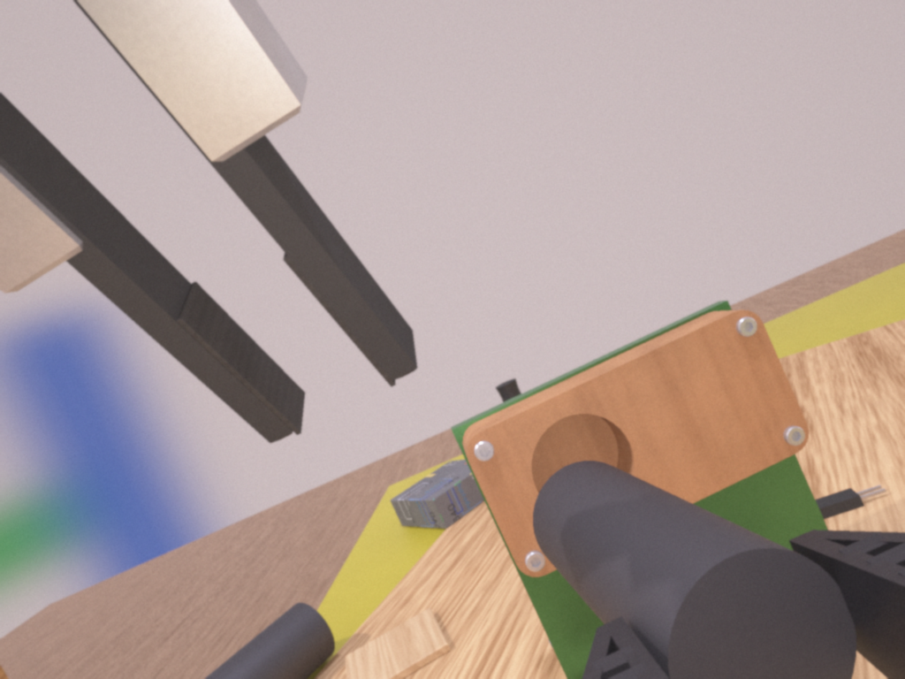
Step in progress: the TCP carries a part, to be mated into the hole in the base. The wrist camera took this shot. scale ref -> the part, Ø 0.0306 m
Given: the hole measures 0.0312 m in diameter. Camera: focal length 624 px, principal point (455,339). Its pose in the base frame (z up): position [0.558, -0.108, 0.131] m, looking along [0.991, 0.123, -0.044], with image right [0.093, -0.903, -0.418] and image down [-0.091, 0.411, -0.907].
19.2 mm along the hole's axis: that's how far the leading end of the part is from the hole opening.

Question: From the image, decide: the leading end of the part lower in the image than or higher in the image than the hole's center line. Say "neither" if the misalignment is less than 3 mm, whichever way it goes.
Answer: lower
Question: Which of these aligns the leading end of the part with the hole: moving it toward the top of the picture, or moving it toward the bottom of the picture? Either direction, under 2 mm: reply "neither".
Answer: up
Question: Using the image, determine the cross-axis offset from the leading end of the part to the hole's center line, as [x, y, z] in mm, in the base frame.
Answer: [1.2, -7.3, 7.2]
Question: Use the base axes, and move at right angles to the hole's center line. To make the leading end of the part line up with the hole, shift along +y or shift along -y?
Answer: -y
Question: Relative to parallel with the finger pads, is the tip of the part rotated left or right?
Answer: left
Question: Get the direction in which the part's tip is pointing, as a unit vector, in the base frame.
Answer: [0.97, 0.26, 0.00]
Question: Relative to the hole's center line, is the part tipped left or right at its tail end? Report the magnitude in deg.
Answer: 5° right
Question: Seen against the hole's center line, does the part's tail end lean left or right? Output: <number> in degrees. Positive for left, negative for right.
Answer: -5
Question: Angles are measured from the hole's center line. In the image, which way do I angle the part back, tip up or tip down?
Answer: Tip up
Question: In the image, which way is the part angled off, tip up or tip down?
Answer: Tip down
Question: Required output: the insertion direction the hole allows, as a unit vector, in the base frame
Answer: [0.99, 0.17, 0.00]
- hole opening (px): (583,465)
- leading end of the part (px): (588,517)
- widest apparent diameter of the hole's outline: 104 px
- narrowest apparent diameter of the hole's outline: 102 px
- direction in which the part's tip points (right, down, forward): [-0.14, 0.02, 0.99]
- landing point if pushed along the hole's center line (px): (570,498)
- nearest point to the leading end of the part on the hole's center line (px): (602,481)
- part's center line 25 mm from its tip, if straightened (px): (617,551)
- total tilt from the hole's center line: 5°
